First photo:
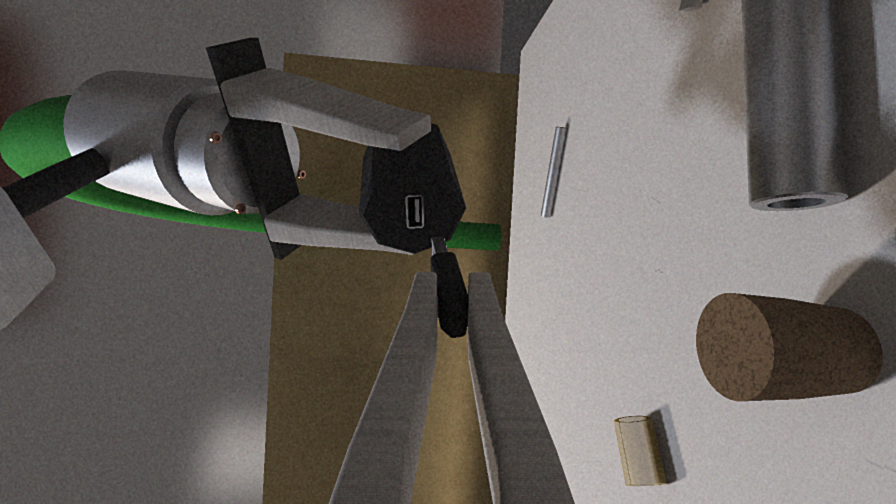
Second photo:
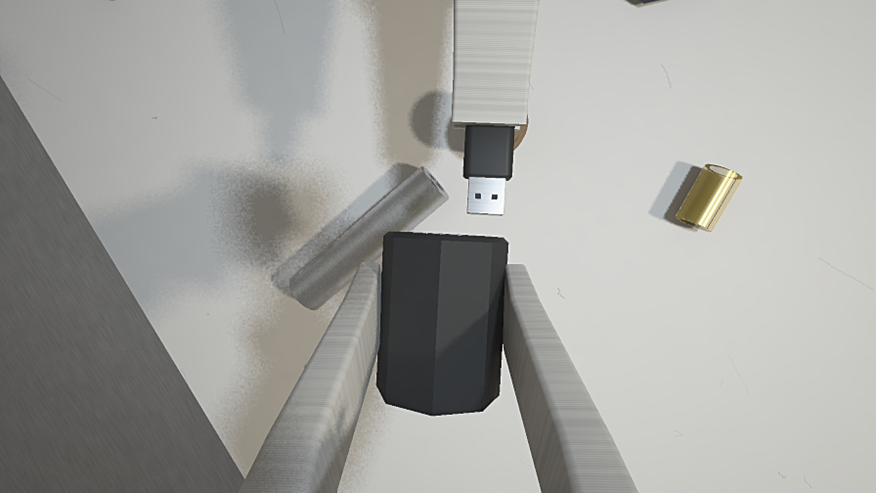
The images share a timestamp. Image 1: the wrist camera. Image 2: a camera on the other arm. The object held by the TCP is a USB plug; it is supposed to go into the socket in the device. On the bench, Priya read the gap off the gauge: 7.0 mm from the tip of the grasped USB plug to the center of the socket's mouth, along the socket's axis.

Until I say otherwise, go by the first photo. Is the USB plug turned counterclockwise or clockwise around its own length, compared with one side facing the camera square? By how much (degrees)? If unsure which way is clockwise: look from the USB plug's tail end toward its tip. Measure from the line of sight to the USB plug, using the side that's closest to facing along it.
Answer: Clockwise, 11 degrees
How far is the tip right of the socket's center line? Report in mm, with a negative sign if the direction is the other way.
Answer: 6.3
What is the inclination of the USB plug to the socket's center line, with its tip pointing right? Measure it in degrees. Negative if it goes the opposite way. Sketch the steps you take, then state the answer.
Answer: Tip at x=437, y=249
30 mm back along its center line: x=452, y=305
If it were straight, that would be at x=447, y=305
The difference has a component of 4.8 px right
At about 3.17 px/mm, that's 4.8 / 3.17 = 1.5 mm
Its tail end leans asin(1.5 / 30) = 3° that way, so its tip points left
So: -3
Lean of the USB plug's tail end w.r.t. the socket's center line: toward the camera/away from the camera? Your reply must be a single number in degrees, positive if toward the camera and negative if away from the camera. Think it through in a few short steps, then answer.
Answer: If it were straight, the USB plug would be seen about 36° from end-on
It's seen about 37° from end-on
Its tail end leans 37 - 36 = 1° away from the camera, so its tip points toward the camera
So: -1
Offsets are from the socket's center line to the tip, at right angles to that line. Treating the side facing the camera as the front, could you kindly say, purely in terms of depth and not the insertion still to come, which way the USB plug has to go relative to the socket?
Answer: Toward the front
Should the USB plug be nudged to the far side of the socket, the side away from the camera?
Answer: No
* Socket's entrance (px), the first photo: x=414, y=212
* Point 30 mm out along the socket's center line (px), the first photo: x=420, y=262
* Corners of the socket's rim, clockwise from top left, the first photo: x=407, y=197, x=421, y=196, x=422, y=226, x=408, y=227
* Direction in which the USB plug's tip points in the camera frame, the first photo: [-0.17, -0.58, 0.80]
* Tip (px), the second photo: x=484, y=214
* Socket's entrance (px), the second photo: x=444, y=234
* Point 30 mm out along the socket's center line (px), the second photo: x=449, y=137
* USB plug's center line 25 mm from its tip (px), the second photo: x=489, y=138
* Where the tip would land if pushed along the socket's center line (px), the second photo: x=483, y=236
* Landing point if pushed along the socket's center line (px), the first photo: x=436, y=239
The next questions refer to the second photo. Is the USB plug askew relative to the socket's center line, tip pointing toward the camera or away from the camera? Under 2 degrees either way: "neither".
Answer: Toward
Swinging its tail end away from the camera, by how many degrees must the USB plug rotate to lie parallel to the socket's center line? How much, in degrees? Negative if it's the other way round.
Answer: -3
